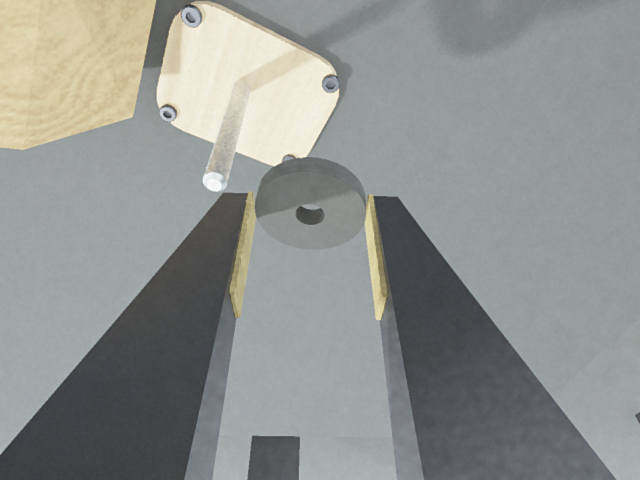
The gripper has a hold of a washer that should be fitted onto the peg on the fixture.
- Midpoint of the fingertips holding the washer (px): (310, 205)
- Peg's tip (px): (214, 185)
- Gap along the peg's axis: 1.4 mm
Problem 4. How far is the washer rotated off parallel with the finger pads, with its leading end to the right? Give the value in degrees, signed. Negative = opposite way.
3
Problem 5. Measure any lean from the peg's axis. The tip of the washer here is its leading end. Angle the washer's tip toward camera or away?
away
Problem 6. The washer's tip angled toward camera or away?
toward
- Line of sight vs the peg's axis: 40°
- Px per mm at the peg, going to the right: 4.0
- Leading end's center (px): (311, 199)
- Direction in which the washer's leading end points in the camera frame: [0.06, -0.76, 0.64]
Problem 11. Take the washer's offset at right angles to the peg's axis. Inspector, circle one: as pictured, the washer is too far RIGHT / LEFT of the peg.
Right
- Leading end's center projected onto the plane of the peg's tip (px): (311, 195)
